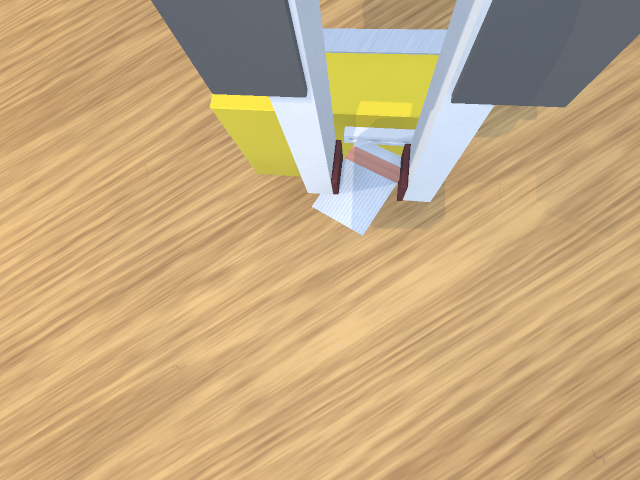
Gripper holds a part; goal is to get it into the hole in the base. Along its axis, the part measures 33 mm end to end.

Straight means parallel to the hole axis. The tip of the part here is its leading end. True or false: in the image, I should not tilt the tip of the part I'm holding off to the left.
False
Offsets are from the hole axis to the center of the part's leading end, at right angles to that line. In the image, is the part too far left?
No
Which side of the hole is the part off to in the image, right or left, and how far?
Right, 2.1 mm
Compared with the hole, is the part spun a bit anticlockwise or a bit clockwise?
anticlockwise
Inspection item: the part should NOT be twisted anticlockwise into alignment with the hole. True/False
True
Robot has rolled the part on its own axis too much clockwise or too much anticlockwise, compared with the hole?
anticlockwise
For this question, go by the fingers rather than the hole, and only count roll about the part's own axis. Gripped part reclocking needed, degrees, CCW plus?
-9°
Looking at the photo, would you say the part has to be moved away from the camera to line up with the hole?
Yes
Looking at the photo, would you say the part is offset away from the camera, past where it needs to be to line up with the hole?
No
